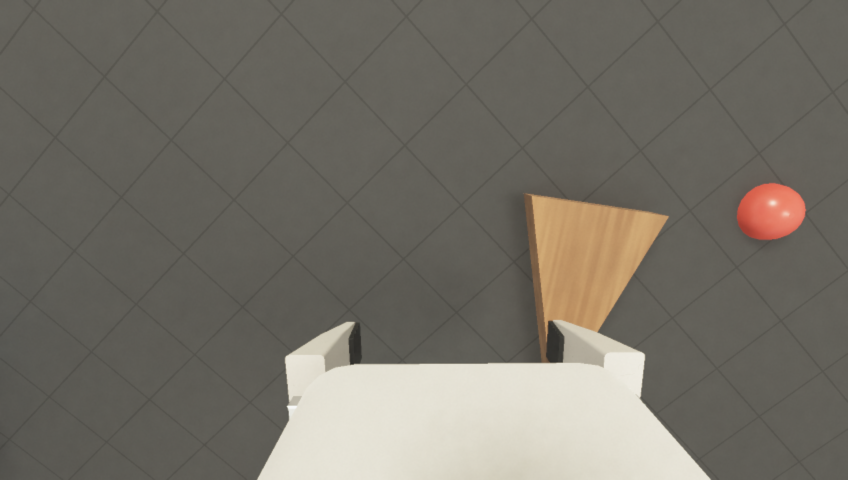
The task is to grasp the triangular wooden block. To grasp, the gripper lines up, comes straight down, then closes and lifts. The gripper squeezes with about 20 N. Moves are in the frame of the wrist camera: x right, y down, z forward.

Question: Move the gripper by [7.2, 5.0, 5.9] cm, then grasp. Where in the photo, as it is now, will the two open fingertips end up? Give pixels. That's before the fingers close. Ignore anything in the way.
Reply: [498, 397] and [636, 396]

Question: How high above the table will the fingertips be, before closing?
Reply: 0.7 cm

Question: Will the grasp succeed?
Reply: Yes.
